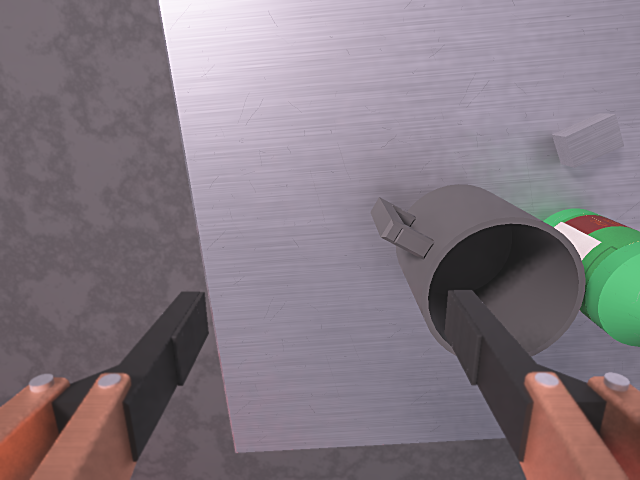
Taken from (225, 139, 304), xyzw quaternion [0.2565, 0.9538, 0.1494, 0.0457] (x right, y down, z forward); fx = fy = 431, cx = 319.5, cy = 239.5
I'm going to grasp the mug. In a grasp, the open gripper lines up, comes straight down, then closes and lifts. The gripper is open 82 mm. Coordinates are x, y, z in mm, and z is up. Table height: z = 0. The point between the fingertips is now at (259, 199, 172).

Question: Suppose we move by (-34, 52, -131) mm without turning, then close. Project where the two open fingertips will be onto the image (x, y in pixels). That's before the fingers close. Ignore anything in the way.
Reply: (347, 257) and (473, 256)

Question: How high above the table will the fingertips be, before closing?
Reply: 40 mm

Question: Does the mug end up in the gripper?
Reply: Yes.

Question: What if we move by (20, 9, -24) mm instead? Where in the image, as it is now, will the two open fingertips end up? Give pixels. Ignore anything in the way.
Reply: (194, 323) and (394, 323)

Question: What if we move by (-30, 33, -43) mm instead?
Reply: (330, 295) and (514, 295)
